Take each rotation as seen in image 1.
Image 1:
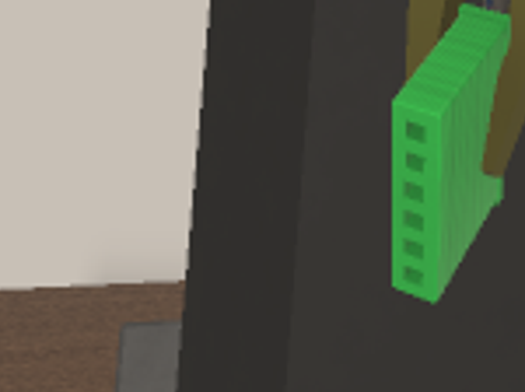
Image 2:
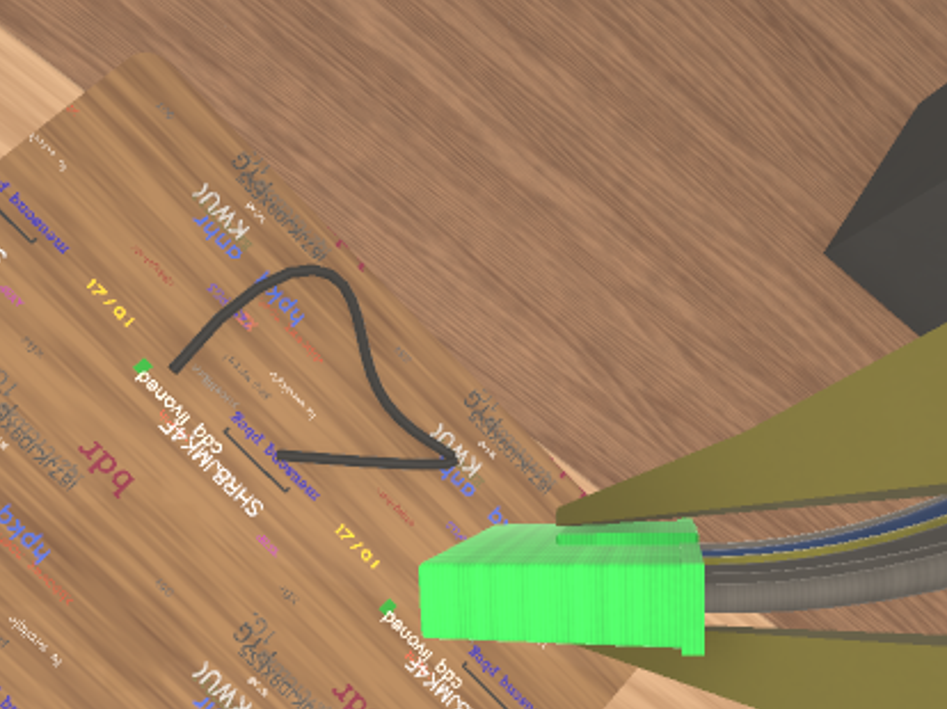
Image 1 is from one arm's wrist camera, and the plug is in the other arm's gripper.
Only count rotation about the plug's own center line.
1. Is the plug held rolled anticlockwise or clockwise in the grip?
clockwise
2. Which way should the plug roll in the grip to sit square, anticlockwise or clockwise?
anticlockwise
